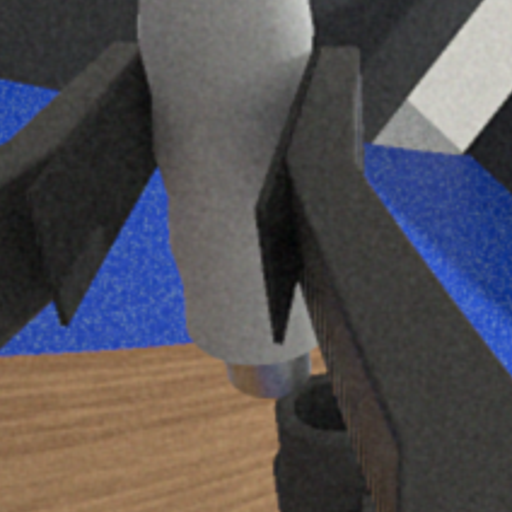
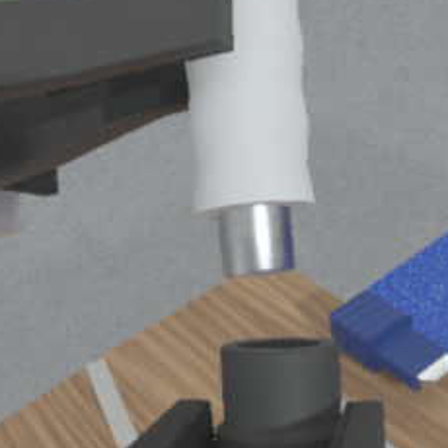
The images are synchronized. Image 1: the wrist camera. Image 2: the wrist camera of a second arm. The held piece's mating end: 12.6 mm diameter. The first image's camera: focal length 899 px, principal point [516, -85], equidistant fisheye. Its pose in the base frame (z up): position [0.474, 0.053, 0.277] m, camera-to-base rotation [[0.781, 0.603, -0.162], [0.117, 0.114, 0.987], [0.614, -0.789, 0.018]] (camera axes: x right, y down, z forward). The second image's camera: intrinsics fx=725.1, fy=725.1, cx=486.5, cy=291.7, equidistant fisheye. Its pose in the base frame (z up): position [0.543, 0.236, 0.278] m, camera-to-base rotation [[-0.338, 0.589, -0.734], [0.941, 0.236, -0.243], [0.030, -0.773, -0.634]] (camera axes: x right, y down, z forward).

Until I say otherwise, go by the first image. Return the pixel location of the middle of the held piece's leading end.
[269, 371]
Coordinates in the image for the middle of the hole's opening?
[334, 405]
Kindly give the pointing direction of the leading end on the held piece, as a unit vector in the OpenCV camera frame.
[-0.02, 0.97, 0.23]
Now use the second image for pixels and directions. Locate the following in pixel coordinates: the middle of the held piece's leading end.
[259, 274]
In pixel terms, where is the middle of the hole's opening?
[279, 343]
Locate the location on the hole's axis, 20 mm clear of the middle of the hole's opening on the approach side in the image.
[277, 215]
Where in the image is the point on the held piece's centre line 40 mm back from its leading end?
[243, 48]
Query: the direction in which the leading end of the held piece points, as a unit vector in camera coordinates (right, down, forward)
[0.11, 0.99, 0.01]
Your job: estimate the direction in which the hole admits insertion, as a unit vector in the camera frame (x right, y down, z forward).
[0.01, 1.00, 0.05]
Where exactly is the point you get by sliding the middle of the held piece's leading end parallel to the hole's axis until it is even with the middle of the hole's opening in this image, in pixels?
[261, 337]
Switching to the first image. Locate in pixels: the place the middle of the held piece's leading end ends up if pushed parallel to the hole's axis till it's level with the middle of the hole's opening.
[276, 426]
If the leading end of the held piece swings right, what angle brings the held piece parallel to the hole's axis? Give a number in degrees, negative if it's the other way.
-2.6
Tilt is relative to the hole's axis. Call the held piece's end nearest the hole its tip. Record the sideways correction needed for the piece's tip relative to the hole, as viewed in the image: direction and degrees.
Left, 2.6°
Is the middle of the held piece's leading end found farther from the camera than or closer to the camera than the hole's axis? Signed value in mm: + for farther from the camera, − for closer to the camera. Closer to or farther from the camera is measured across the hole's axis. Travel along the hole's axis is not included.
-4.7
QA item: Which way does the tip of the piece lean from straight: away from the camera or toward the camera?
The tip leans 5.5° away from the camera.
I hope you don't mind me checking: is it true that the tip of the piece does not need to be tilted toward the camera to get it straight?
No
